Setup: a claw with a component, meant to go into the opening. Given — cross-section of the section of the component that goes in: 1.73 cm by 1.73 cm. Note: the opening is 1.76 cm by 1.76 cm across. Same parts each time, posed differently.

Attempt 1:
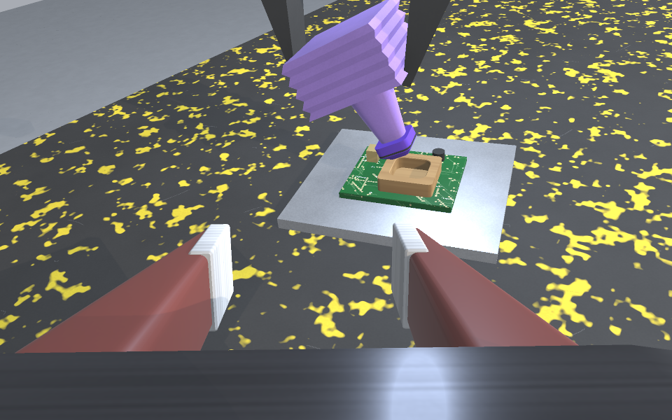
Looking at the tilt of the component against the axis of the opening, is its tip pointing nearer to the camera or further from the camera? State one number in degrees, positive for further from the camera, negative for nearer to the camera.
-6.2
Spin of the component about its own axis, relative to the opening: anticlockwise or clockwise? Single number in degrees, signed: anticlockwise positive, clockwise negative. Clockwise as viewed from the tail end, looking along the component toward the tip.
1.0
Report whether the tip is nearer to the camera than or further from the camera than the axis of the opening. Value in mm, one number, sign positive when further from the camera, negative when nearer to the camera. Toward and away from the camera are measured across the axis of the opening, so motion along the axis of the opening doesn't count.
1

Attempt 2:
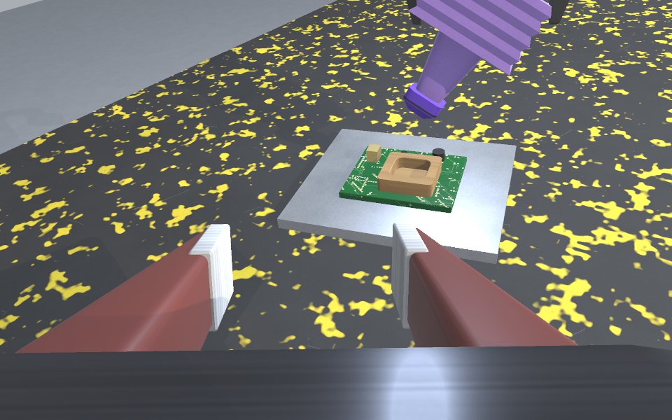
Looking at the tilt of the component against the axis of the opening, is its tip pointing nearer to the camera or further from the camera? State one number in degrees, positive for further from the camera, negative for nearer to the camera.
-6.9
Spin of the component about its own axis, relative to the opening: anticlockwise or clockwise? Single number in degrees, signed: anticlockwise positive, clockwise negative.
-2.5

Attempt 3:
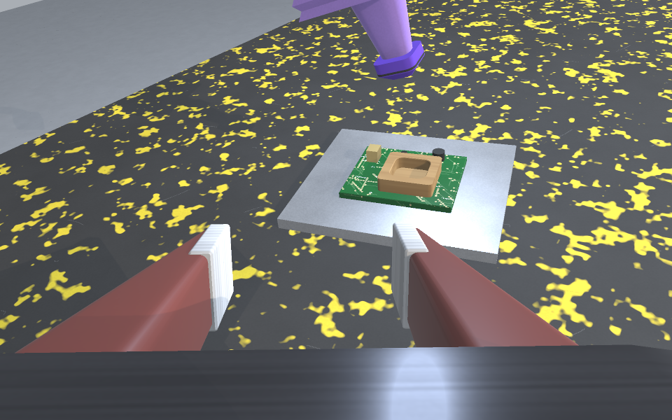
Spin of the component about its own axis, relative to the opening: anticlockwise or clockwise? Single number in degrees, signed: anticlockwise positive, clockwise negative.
-5.5
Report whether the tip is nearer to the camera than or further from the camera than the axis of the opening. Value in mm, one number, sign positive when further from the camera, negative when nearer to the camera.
-11

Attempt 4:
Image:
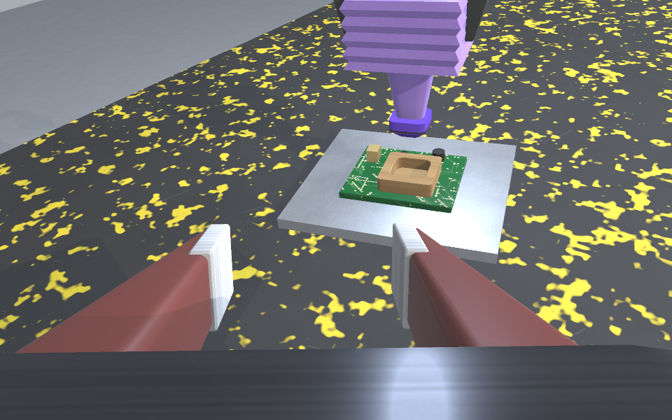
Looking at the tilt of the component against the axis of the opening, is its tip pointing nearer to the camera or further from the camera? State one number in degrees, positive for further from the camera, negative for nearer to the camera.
0.0
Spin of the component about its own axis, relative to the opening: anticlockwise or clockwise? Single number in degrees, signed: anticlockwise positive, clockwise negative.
0.0
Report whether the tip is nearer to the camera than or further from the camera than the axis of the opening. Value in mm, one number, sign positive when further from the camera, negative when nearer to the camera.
0

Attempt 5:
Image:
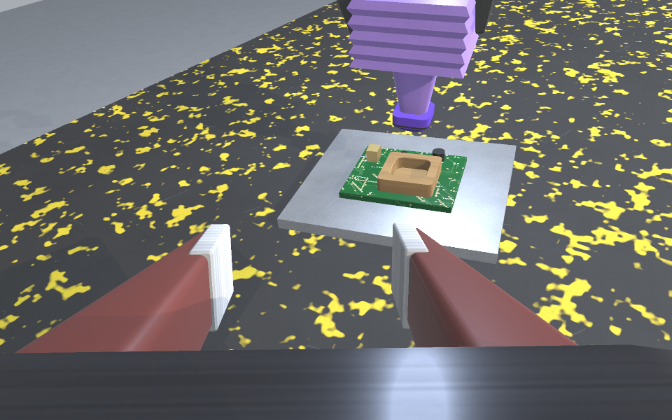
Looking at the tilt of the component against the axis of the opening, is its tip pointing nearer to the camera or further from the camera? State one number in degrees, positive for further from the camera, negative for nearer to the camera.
4.4
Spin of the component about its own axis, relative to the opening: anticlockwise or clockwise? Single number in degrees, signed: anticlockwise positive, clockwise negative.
0.0
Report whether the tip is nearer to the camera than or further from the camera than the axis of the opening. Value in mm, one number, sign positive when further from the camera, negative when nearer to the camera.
5
